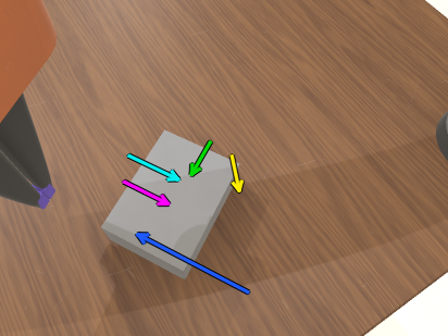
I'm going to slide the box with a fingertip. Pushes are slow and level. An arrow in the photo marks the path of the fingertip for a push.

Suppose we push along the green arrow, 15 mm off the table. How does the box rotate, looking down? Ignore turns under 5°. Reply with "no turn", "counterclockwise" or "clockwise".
no turn
